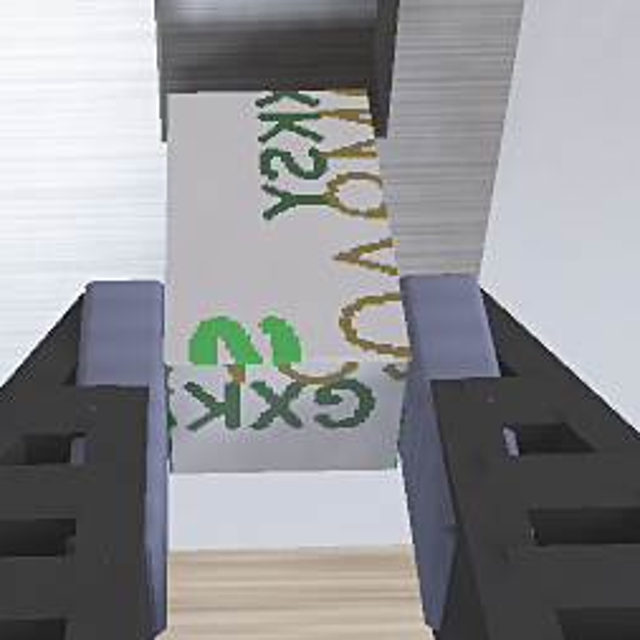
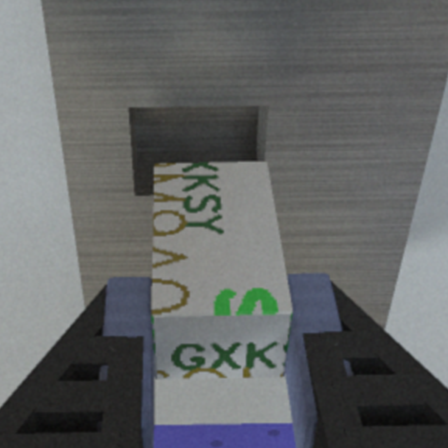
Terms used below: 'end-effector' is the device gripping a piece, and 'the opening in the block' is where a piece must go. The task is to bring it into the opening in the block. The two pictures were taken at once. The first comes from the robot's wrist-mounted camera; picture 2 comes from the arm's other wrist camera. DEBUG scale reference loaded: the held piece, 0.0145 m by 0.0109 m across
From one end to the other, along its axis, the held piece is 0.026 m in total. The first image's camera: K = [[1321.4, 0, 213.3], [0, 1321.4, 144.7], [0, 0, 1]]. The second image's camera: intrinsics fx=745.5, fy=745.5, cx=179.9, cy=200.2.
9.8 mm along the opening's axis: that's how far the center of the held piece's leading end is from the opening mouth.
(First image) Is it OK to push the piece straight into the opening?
Yes. It's lined up and straight, so guide it straight in.
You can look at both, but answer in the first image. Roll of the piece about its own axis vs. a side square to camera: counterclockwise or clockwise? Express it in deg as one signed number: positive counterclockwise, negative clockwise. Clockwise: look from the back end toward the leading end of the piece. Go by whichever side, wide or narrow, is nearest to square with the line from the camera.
-4
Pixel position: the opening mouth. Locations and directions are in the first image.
[275, 66]
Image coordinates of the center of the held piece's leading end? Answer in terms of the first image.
[266, 146]
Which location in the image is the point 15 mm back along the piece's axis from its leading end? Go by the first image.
[276, 289]
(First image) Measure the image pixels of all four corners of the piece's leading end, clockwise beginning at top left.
[168, 91], [365, 87], [357, 197], [173, 201]
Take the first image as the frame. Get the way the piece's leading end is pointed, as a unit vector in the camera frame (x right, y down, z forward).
[-0.01, -0.64, 0.77]
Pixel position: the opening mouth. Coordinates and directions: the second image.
[198, 152]
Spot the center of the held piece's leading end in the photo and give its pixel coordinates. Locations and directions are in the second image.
[210, 194]
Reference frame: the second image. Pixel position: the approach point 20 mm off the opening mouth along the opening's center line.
[203, 248]
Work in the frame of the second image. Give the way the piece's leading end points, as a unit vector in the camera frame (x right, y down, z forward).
[-0.01, -0.64, 0.77]
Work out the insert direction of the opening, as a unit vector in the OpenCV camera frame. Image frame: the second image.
[-0.01, -0.64, 0.77]
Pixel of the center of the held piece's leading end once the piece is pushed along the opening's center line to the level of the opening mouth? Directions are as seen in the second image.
[207, 151]
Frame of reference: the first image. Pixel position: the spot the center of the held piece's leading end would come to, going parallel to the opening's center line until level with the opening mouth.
[260, 69]
